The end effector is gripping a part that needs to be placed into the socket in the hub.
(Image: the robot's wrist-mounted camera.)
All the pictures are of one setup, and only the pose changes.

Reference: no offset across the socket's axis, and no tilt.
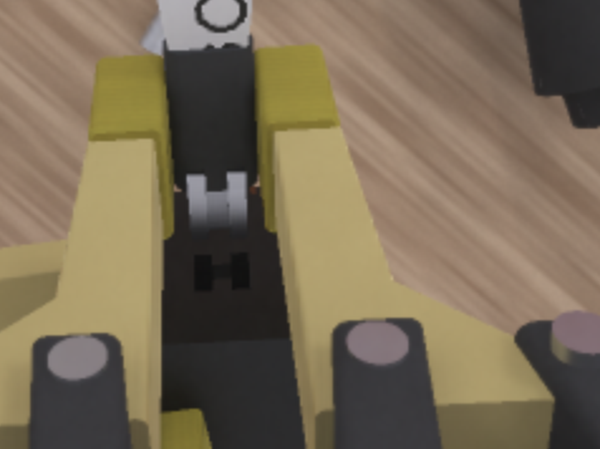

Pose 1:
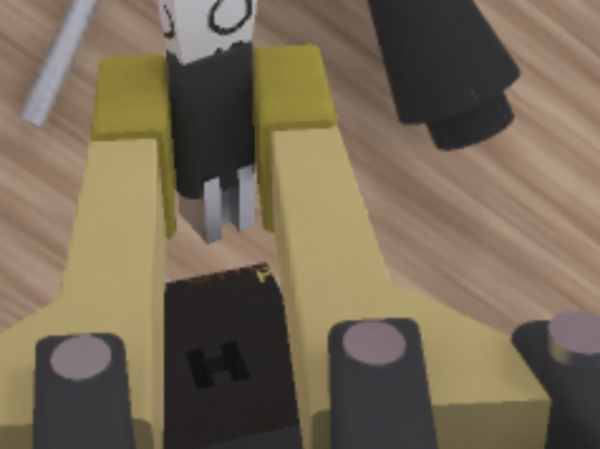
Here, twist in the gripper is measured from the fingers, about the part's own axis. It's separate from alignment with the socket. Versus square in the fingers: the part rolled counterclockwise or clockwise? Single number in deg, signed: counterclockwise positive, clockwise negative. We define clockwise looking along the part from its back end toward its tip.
29

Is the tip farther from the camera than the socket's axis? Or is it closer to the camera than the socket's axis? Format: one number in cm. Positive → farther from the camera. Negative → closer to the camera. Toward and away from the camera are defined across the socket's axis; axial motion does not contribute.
0.32

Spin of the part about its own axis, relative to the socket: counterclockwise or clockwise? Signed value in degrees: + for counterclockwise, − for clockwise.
16

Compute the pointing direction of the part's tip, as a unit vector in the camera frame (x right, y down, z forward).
[0.06, 0.84, 0.54]

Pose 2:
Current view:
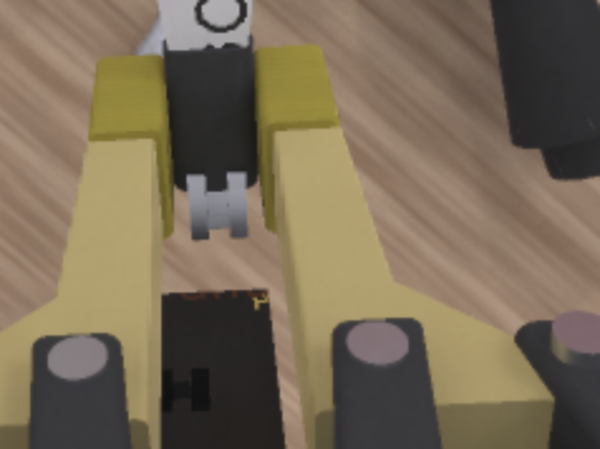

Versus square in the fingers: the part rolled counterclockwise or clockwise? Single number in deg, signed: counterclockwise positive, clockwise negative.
0

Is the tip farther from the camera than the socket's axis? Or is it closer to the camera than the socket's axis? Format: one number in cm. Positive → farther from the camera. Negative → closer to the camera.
0.81

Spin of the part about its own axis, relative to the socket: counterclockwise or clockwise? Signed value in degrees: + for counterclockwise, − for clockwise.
0

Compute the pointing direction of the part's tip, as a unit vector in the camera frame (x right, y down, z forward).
[0.07, 0.87, 0.49]

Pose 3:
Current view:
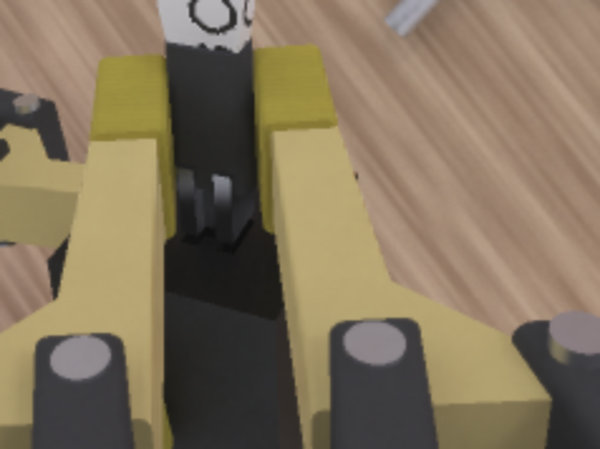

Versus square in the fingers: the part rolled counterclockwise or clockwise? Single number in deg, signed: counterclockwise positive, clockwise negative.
-25

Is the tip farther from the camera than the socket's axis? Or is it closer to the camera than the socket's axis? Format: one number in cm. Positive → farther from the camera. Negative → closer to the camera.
0.01

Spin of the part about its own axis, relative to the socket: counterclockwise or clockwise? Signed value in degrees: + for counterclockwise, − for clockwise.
0

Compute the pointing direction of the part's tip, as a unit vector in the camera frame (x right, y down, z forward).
[0.07, 0.87, 0.48]

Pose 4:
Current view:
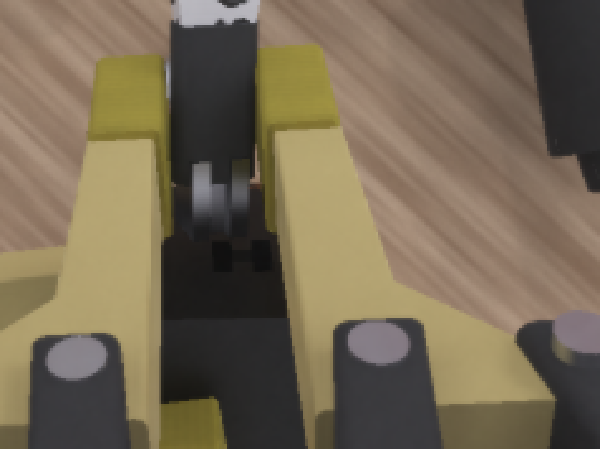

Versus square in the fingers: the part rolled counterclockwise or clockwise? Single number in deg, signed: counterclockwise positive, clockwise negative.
17

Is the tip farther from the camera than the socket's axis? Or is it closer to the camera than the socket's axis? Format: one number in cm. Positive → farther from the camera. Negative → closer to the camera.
0.21

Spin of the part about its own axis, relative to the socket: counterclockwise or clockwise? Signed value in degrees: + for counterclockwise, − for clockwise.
16

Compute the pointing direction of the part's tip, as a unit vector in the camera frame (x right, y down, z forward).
[0.00, 0.97, 0.25]

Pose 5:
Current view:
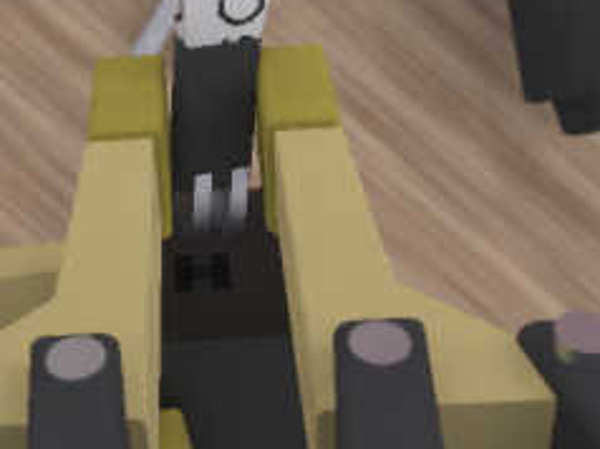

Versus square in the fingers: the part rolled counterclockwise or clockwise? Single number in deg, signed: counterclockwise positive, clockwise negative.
22

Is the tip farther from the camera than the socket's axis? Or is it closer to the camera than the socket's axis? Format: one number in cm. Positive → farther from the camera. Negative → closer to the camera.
-0.10

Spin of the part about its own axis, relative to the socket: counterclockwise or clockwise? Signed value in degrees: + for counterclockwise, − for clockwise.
22

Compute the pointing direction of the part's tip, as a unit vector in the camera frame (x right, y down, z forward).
[-0.03, 0.89, 0.44]

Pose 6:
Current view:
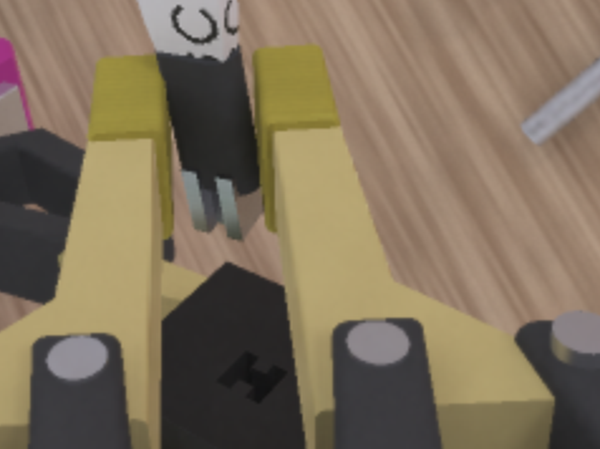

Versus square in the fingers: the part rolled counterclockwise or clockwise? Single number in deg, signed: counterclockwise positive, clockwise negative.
-30

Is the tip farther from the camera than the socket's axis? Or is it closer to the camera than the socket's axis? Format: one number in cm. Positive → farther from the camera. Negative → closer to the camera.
0.02

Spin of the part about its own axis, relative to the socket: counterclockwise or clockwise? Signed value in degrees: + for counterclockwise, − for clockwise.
8

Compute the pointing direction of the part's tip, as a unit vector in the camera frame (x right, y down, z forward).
[0.18, 0.82, 0.54]

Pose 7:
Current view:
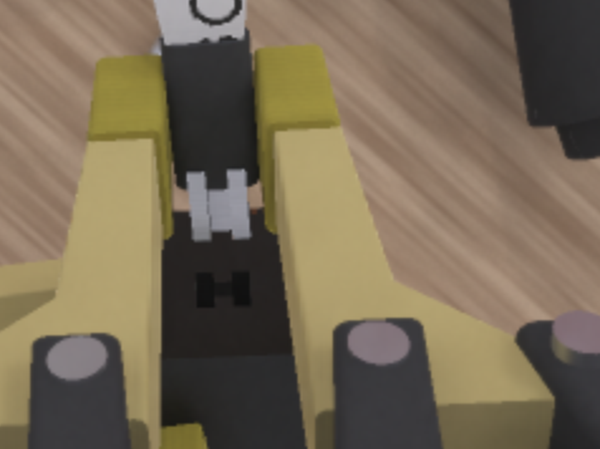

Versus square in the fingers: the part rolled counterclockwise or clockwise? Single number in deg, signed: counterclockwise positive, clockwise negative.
-2

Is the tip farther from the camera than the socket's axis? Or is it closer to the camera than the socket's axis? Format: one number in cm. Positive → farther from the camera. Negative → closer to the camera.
-0.23

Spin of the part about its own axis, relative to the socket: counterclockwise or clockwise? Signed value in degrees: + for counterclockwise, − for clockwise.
-2

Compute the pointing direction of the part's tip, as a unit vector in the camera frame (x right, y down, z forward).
[0.10, 0.90, 0.43]
